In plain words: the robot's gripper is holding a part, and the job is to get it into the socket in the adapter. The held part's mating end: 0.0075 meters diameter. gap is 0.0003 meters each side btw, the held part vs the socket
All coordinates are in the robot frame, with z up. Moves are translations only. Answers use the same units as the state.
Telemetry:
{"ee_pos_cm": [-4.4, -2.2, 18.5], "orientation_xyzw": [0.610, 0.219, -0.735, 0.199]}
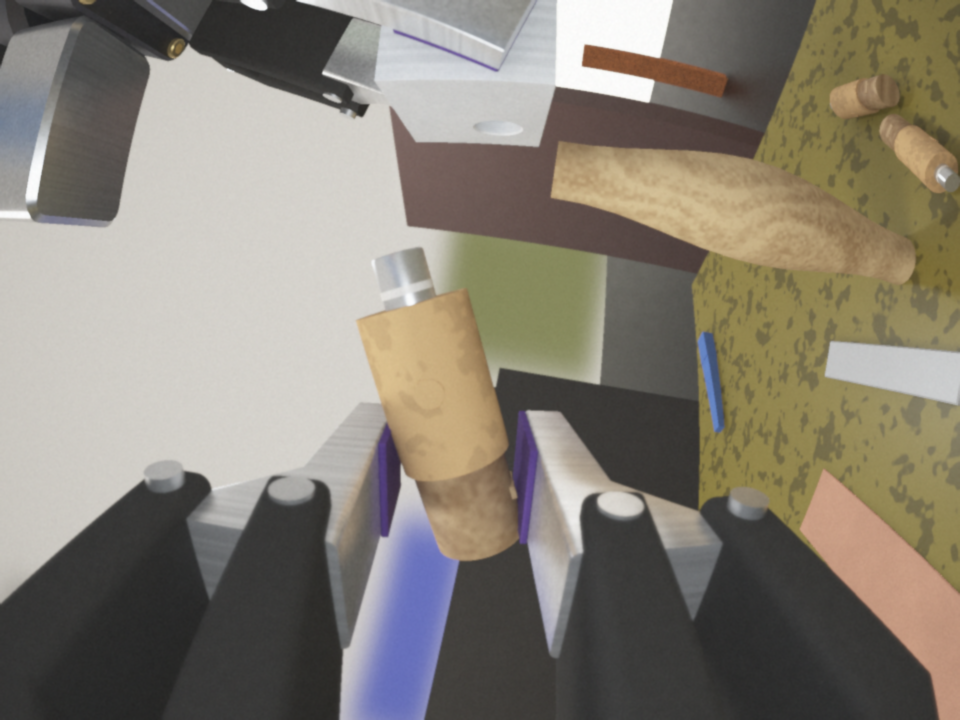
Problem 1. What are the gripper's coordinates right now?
[-4.4, -2.2, 18.5]
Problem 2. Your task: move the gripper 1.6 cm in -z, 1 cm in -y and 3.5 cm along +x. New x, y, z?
[-0.9, -3.2, 16.9]
